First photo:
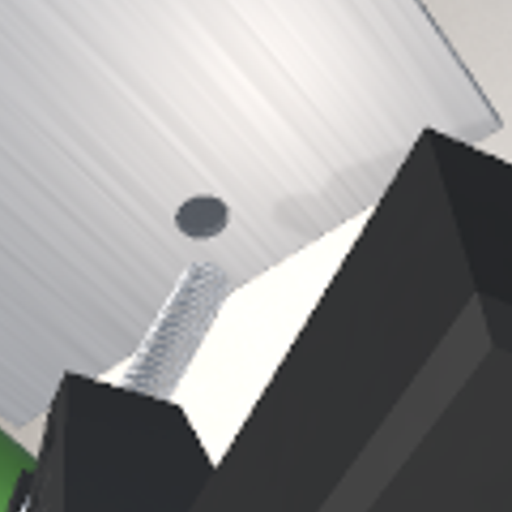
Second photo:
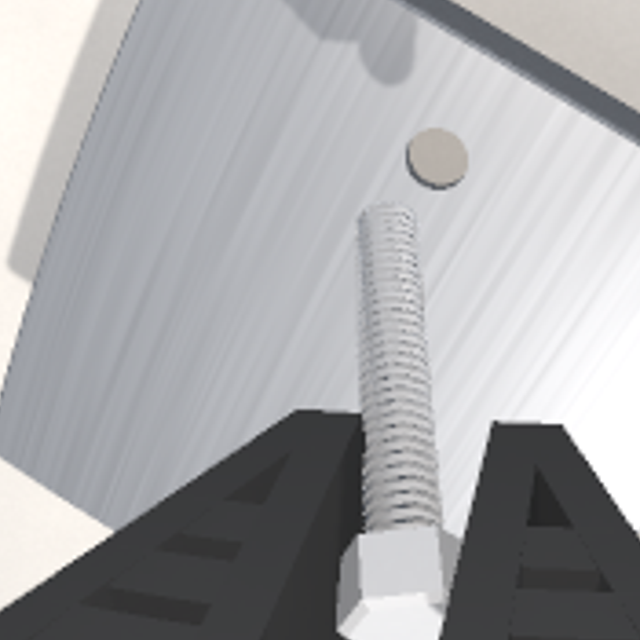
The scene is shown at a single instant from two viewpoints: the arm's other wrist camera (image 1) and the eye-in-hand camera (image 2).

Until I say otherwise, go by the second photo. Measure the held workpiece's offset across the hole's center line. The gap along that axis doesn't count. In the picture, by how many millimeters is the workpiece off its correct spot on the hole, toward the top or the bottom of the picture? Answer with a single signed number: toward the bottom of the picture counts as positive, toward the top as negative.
+1.3 mm
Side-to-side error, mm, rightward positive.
-1.6 mm
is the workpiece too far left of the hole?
yes
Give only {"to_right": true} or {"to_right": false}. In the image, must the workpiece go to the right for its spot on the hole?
{"to_right": true}
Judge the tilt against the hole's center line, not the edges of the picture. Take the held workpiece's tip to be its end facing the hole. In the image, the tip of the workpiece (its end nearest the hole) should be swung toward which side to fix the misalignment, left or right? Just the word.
right
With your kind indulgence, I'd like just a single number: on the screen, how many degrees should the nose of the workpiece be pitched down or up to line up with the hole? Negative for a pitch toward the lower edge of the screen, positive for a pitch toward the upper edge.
-23°
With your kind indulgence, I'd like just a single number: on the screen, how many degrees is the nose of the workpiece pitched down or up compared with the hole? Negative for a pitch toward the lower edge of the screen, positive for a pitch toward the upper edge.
+23°
